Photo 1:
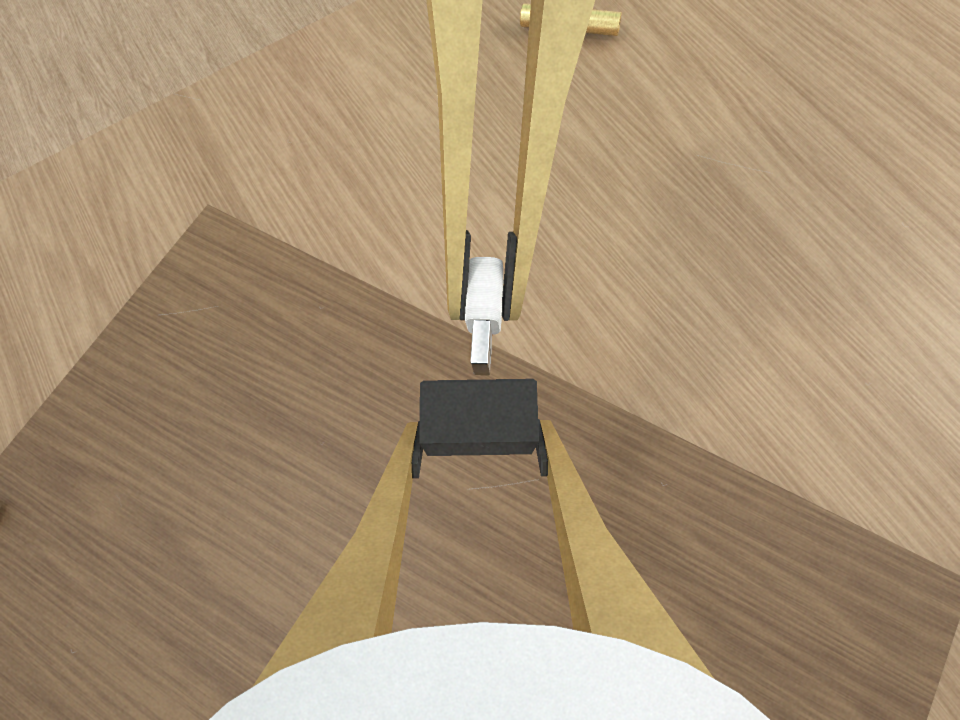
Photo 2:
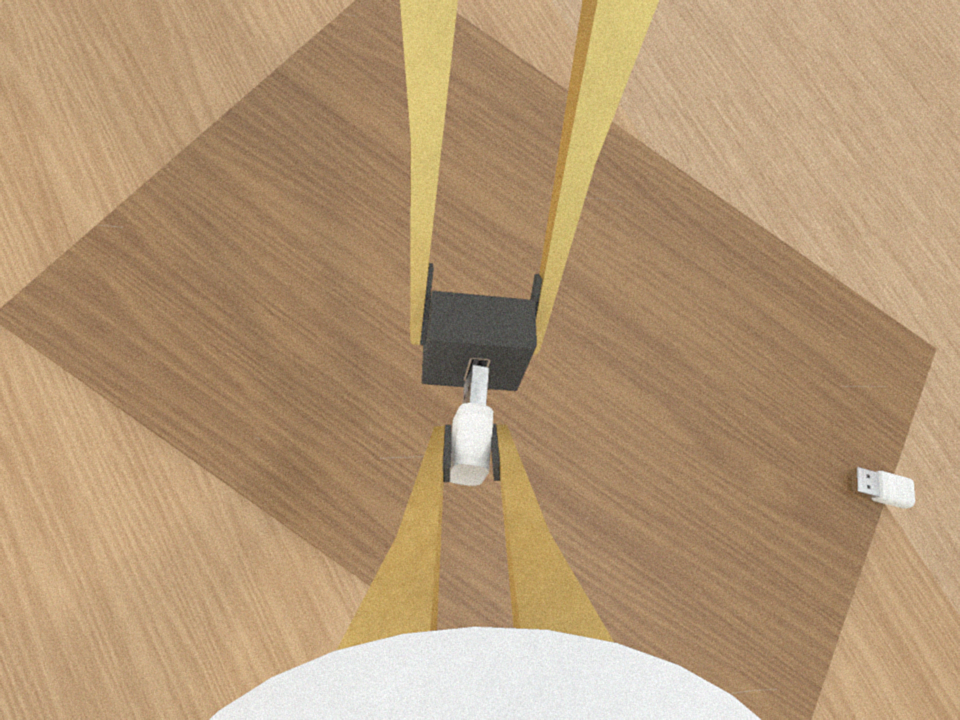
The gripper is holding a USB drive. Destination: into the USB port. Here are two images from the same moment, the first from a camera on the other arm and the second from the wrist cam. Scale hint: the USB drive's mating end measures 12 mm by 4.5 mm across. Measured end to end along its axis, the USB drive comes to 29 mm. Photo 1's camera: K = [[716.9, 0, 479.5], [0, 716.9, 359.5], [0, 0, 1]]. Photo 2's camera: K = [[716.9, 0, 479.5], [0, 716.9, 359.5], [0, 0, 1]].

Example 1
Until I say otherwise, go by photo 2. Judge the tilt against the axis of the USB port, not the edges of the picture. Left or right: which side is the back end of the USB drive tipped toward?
Left

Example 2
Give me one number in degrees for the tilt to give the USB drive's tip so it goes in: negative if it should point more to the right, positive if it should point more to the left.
+4.4°

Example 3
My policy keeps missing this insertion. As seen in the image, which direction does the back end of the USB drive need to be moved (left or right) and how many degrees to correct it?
Right, 4.4 degrees

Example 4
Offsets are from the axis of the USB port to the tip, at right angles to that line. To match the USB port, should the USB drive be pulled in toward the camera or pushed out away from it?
Pushed out

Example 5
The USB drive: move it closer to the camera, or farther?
Farther

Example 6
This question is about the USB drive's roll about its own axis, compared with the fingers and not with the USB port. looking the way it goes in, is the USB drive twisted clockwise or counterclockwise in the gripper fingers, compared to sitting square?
clockwise

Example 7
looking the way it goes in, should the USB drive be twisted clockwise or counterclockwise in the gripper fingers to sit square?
counterclockwise

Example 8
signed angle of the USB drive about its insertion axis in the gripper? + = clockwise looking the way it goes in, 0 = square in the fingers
+12.8°
